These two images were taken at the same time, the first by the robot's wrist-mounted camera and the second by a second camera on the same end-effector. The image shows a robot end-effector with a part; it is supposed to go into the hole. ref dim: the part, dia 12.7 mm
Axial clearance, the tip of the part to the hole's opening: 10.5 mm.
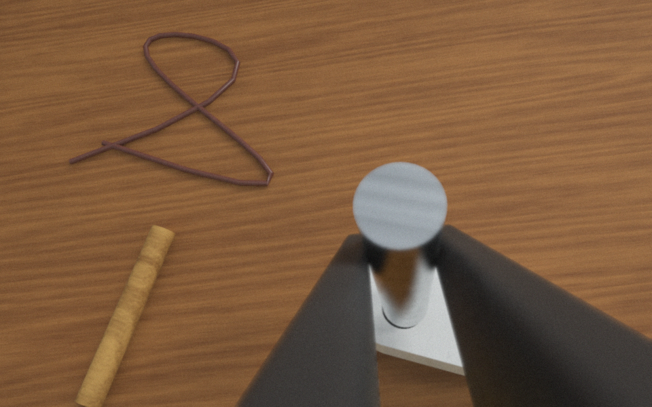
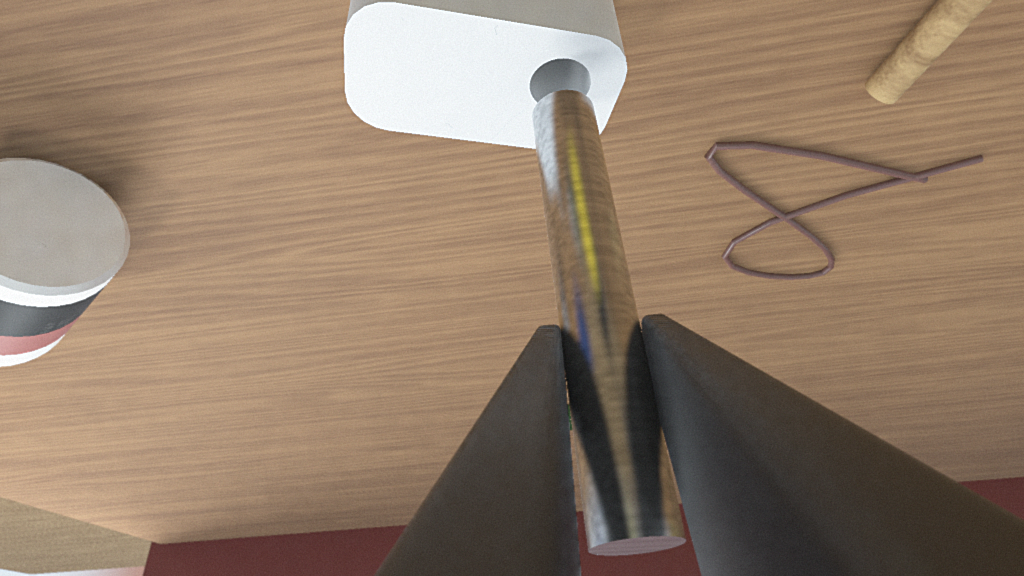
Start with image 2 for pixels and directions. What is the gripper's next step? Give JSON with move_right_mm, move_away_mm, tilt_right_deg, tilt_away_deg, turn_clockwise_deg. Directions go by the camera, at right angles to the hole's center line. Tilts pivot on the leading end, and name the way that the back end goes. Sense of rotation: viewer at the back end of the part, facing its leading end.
{"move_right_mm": 0.2, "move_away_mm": 0.9, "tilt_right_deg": -2, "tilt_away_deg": -1, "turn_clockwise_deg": 0}
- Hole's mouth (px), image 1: x=403, y=307
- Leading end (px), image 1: x=405, y=304
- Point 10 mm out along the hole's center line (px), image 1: x=403, y=301
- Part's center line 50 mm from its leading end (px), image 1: x=402, y=261
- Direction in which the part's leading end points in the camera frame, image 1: [0.15, 0.35, 0.92]
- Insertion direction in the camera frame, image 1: [0.12, 0.34, 0.93]
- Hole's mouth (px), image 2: x=560, y=84
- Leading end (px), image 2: x=563, y=115
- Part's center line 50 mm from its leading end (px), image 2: x=600, y=332
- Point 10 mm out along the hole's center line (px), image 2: x=564, y=116
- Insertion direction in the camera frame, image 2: [-0.04, -0.84, 0.55]
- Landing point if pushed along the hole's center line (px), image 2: x=558, y=81
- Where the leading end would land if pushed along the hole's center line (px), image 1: x=404, y=310

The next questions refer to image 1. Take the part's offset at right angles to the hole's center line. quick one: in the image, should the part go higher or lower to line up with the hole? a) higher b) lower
a

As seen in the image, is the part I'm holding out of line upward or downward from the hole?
downward
